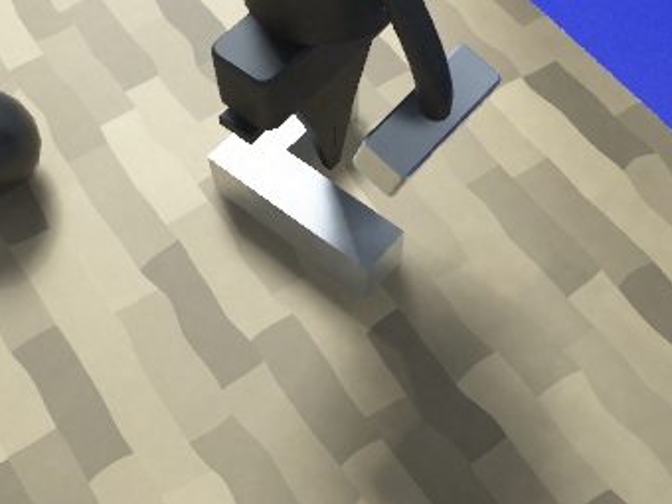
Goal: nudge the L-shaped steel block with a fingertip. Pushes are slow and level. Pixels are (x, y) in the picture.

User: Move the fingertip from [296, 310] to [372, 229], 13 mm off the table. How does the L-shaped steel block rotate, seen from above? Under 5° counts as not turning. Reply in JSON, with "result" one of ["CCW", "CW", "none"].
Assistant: {"result": "CCW"}
